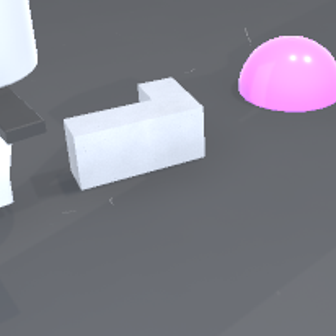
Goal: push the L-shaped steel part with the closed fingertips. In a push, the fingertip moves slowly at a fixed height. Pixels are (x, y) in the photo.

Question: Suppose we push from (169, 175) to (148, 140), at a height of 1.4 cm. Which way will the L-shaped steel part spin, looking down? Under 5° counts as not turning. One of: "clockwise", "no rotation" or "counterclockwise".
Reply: no rotation

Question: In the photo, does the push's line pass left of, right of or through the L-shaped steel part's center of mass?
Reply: Through it

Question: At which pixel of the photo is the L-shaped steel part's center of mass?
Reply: (144, 131)
